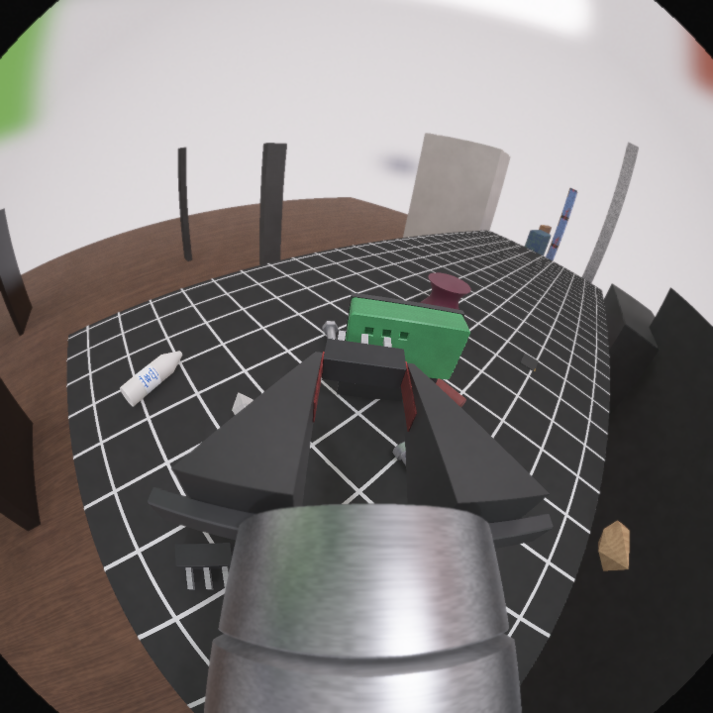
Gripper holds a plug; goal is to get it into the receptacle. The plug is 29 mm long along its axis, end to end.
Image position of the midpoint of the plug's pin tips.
(364, 336)

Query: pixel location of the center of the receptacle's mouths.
(386, 333)

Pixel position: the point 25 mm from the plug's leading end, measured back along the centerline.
(363, 368)

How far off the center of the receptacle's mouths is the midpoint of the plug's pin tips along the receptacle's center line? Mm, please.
35 mm

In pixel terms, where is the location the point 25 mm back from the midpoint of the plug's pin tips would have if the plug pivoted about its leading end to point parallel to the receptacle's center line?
(364, 368)

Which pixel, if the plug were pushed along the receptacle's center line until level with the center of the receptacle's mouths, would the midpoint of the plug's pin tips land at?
(364, 304)

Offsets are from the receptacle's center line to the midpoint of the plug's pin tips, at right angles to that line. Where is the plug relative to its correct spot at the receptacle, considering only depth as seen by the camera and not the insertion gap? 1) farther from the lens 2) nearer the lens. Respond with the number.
2

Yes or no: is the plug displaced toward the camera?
Yes

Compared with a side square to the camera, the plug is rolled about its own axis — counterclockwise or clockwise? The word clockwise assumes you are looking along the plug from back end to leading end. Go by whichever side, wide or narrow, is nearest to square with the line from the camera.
clockwise

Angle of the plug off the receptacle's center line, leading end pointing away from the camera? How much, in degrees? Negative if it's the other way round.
0

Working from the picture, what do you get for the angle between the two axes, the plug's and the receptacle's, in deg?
1°
